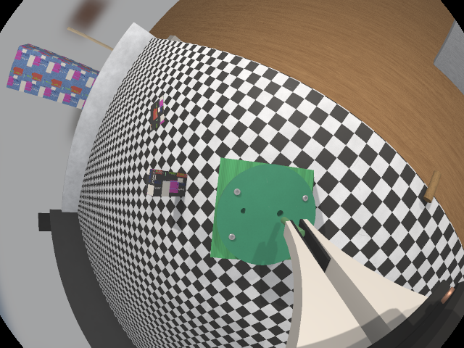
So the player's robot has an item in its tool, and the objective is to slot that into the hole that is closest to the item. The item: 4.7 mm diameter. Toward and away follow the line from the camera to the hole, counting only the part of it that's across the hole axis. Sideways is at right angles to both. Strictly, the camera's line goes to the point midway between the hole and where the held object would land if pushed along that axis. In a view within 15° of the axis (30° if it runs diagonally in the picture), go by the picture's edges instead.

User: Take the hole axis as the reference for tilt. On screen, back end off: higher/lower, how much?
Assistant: Lower, 4°

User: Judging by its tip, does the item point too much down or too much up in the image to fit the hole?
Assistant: up

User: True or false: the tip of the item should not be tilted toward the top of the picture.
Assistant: True

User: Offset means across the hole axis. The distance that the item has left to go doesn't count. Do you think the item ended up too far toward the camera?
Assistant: No

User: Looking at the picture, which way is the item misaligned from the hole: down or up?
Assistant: Down

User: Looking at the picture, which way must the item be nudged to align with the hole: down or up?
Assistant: Up

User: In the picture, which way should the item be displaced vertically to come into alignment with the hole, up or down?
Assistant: Up
